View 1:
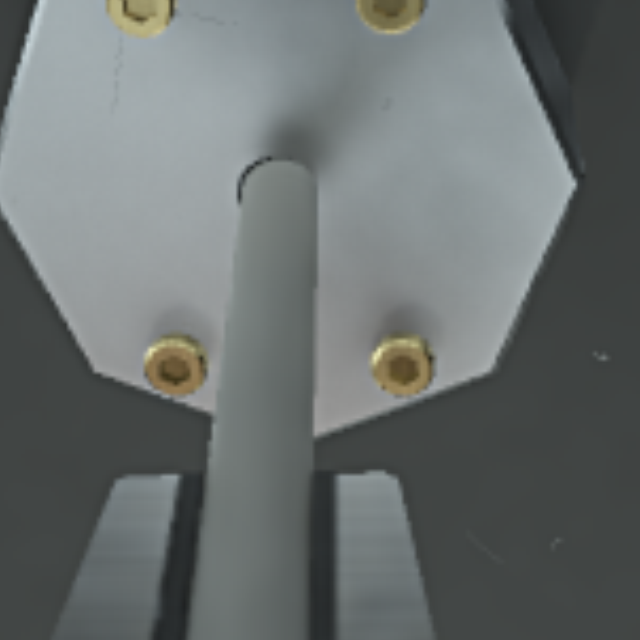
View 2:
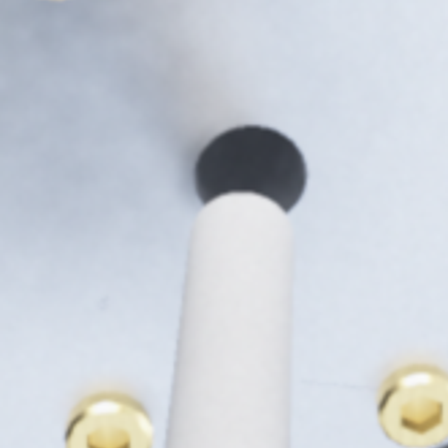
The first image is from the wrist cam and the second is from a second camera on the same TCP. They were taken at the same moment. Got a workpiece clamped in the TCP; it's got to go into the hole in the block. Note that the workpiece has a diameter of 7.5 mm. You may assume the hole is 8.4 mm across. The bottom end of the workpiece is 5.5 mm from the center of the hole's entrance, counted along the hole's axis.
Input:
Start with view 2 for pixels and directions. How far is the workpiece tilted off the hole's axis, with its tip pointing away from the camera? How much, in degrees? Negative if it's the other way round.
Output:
3
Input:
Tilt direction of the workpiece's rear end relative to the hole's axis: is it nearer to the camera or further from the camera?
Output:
Nearer
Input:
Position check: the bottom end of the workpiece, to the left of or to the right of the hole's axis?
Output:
Left
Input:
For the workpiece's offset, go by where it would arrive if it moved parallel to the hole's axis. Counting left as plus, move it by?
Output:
-1 mm
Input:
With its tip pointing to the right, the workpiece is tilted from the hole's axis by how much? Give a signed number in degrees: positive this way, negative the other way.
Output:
5
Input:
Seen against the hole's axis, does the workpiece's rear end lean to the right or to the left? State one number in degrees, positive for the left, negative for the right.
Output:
5
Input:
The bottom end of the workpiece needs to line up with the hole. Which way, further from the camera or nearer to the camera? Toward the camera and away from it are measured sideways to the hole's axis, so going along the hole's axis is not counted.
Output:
Nearer
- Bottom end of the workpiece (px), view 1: x=280, y=194
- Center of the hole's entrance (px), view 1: x=277, y=195
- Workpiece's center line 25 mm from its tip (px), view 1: x=271, y=322
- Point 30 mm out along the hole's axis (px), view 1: x=233, y=332
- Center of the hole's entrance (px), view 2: x=250, y=176
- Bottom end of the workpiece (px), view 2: x=242, y=241
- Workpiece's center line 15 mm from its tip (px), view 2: x=235, y=340
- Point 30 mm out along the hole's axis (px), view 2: x=282, y=394
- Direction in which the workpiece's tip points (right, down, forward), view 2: [-0.03, -0.42, 0.91]
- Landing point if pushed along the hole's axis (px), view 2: x=237, y=206
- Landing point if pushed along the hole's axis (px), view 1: x=286, y=173
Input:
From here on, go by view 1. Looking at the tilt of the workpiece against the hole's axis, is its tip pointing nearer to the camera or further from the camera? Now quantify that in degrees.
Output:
1° nearer
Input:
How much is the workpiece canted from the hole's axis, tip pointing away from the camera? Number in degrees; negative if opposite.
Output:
-1
